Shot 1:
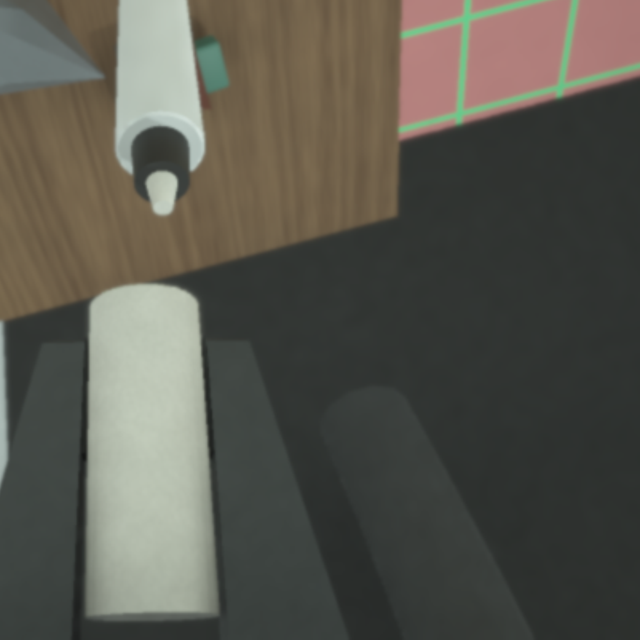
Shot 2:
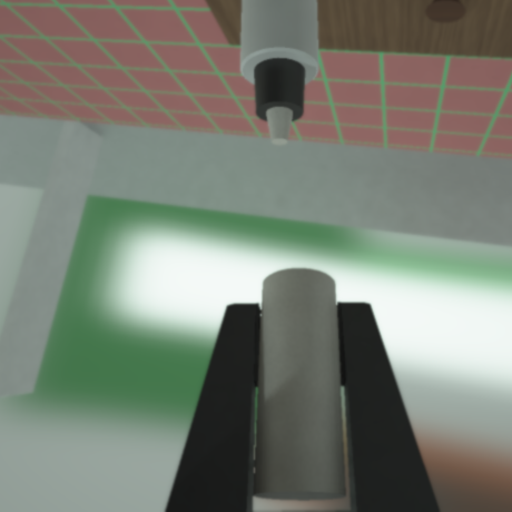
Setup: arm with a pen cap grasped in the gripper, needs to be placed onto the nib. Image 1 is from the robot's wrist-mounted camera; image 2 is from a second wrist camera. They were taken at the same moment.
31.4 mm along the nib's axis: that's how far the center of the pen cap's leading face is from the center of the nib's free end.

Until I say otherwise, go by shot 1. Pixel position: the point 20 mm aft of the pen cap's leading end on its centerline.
(147, 439)
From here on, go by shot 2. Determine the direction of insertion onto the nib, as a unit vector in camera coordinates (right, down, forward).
[-0.01, -0.94, 0.34]
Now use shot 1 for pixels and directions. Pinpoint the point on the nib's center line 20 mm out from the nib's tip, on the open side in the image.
(166, 285)
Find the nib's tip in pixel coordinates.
(163, 207)
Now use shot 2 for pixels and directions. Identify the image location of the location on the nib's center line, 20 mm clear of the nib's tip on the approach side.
(279, 225)
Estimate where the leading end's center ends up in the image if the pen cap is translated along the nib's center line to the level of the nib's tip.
(297, 154)
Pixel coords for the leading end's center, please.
(298, 283)
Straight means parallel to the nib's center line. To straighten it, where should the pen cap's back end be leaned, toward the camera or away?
It should be leaned away from the camera.
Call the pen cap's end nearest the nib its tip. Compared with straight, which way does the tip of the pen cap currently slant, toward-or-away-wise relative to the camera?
Away from the camera
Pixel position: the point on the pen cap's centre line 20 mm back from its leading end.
(299, 374)
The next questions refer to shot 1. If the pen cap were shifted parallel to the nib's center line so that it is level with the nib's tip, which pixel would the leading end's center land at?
(141, 176)
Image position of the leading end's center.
(143, 306)
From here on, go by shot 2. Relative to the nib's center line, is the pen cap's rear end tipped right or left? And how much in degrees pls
1° left
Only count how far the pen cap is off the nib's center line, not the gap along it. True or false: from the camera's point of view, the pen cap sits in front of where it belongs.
False
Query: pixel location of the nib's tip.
(279, 141)
